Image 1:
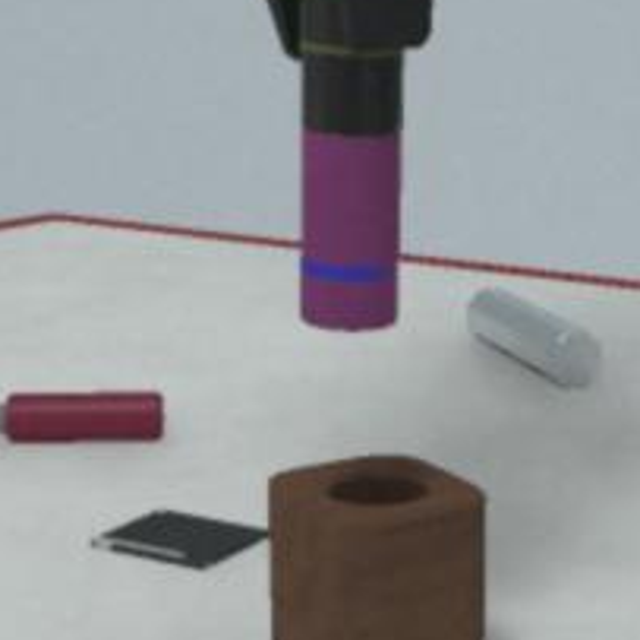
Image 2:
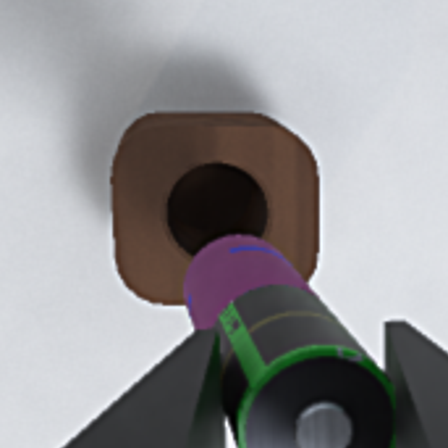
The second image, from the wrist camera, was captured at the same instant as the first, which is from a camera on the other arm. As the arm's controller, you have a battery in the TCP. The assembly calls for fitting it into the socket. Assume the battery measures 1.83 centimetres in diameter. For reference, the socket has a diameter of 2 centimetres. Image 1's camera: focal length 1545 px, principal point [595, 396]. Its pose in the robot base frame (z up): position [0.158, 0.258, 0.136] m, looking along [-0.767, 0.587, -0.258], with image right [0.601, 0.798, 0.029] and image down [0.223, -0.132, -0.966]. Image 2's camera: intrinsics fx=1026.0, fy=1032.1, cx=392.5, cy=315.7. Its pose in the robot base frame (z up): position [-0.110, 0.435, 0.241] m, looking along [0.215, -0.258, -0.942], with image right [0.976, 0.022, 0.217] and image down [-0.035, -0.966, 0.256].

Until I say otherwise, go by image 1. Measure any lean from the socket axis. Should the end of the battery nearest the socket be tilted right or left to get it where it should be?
right
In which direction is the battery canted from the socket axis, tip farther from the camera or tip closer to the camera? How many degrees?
Farther, 3.2°
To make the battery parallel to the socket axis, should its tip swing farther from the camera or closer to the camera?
Closer
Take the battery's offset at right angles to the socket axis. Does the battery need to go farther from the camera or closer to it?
Farther from the camera, by 4.5 mm.
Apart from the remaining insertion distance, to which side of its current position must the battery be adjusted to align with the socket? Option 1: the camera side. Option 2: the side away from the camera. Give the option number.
2
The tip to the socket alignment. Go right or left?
Right
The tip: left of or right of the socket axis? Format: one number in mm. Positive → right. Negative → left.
-5.3
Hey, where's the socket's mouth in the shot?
[378, 487]
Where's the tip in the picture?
[349, 320]
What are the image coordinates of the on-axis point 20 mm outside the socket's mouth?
[377, 389]
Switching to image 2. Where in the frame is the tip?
[238, 289]
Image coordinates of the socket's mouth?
[217, 214]
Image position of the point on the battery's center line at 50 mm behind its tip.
[295, 385]
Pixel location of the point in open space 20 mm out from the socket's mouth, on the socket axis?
[224, 232]
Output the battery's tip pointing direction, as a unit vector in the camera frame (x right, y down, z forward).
[-0.28, -0.26, 0.93]
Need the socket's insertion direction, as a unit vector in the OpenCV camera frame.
[-0.22, -0.26, 0.94]
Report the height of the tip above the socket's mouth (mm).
34.8 mm
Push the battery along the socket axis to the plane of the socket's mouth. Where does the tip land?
[225, 248]
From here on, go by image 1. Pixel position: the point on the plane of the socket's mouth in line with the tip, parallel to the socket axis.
[351, 495]
